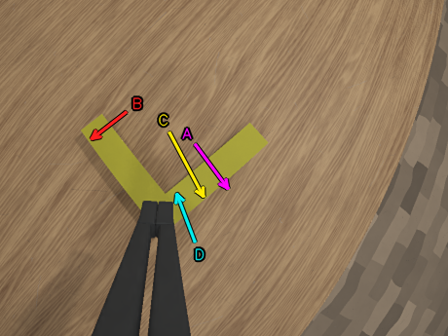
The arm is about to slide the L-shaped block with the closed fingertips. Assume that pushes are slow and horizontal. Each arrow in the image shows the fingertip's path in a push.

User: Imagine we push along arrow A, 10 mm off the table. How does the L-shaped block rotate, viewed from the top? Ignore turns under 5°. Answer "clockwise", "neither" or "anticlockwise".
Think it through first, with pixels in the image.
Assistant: The push goes from (195, 144) to (227, 188).
In the image, it goes mostly down.
The center of mass is at (170, 172).
The push's line passes right of the center of mass.
Pushing down, right of the center of mass, turns it clockwise.
Answer: clockwise
